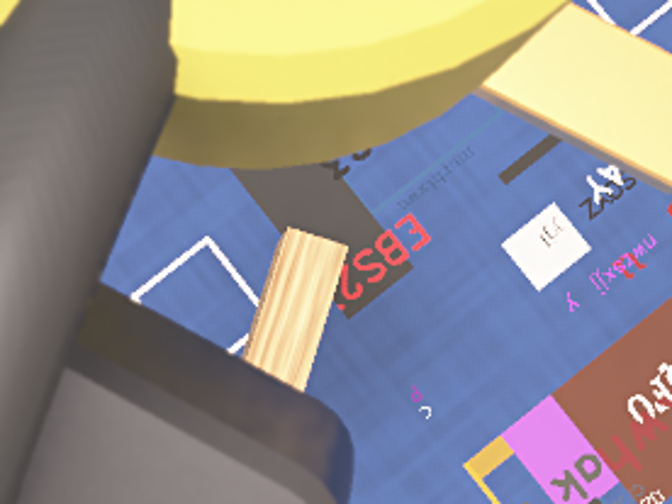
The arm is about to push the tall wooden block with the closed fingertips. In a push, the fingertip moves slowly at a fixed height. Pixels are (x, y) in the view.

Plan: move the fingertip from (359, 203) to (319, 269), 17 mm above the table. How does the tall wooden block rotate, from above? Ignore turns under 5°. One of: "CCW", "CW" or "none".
none
